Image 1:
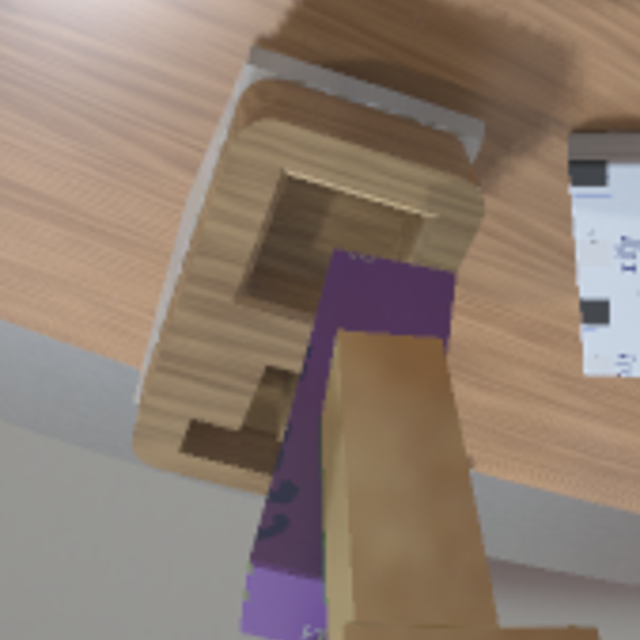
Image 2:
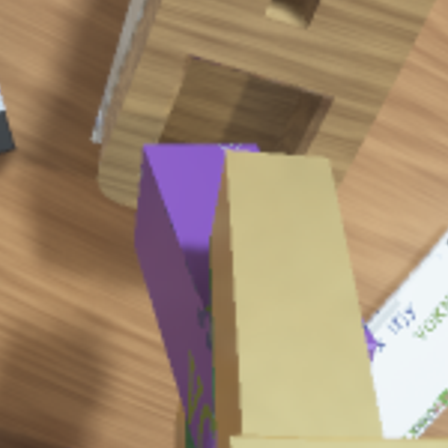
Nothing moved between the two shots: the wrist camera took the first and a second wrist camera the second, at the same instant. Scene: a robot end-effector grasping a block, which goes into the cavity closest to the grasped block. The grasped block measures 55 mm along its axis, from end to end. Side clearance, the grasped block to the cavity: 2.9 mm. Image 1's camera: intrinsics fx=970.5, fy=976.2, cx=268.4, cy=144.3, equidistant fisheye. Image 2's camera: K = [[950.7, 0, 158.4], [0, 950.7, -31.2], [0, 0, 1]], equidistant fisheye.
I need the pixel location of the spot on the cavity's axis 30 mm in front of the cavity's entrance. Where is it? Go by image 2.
[243, 251]
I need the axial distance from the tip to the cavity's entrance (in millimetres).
14.2 mm
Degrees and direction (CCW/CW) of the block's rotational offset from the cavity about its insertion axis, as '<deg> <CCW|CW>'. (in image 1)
12 CCW
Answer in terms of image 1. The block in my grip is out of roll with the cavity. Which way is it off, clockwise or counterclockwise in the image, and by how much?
Counterclockwise, by 12°.
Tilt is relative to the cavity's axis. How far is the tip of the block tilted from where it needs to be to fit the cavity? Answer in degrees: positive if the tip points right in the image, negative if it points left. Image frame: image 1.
+13°
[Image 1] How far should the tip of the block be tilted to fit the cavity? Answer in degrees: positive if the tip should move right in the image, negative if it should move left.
-13°
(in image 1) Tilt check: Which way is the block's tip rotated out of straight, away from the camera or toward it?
The tip is rotated 8° toward the camera.
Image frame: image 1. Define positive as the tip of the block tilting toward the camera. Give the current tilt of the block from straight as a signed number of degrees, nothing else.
8
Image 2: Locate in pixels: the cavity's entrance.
[234, 137]
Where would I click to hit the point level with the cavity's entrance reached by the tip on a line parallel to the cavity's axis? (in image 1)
[378, 254]
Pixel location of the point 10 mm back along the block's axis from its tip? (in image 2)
[206, 224]
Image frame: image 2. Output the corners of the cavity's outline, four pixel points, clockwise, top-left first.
[192, 62], [324, 100], [272, 204], [147, 171]
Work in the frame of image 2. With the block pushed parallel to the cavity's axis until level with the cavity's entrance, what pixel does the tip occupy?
[192, 143]
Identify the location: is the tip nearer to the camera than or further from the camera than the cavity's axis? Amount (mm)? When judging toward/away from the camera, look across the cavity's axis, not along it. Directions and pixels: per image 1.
nearer, 0.4 mm
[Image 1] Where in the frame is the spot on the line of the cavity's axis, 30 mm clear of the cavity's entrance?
[341, 375]
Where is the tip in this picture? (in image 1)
[385, 303]
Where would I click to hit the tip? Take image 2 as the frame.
[193, 193]
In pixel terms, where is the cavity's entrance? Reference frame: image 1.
[334, 261]
